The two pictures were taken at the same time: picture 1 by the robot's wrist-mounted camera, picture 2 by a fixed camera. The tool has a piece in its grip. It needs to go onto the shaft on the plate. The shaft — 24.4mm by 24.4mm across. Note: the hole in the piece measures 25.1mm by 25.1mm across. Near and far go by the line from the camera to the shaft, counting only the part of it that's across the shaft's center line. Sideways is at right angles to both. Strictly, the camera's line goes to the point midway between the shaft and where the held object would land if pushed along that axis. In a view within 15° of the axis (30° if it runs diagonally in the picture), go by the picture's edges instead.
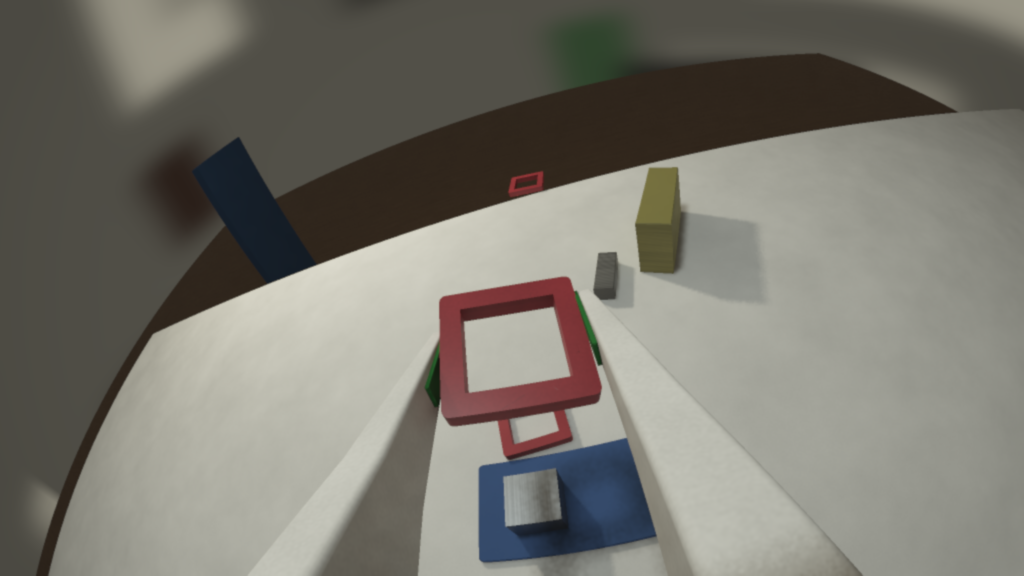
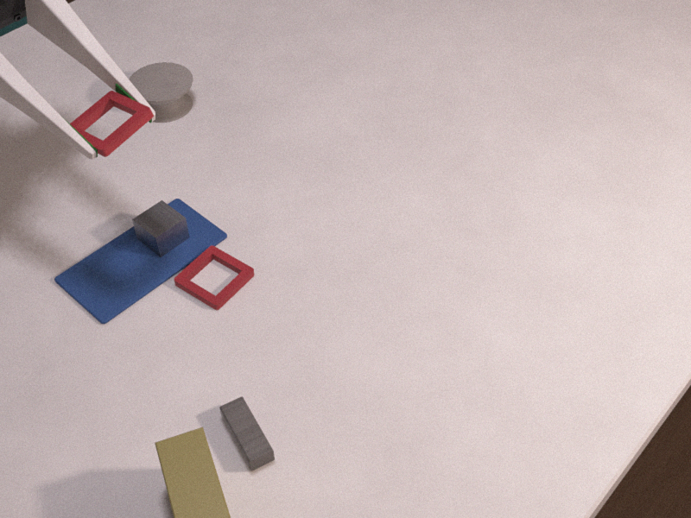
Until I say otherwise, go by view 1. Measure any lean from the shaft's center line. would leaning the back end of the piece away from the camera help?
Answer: yes
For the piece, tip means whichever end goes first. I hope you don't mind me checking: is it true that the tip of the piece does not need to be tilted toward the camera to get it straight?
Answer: No
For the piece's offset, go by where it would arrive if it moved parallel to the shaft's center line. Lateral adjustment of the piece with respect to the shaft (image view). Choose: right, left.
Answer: Left
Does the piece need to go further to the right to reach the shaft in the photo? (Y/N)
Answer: N
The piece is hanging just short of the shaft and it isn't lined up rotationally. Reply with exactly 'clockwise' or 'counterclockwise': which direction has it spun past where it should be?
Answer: counterclockwise
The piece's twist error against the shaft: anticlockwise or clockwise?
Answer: The twist error is anticlockwise.
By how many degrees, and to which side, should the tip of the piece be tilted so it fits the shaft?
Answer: 6° to the right
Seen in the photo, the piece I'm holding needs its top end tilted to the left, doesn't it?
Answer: Yes
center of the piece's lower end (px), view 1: x=514, y=352
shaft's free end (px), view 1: x=531, y=497
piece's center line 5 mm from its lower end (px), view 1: x=512, y=341
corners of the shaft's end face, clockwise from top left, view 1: x=503, y=476, x=555, y=468, x=561, y=518, x=505, y=526
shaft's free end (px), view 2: x=158, y=218
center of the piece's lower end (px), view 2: x=110, y=126
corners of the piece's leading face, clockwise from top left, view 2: x=66, y=137, x=115, y=97, x=155, y=115, x=106, y=158
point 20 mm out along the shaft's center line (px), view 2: x=153, y=196
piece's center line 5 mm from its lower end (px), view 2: x=106, y=119
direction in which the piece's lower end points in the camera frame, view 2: [0.22, 0.63, 0.74]
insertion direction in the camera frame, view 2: [0.00, 0.67, 0.74]
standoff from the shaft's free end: 90 mm
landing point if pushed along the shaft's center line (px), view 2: x=141, y=239
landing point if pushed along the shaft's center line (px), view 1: x=572, y=476
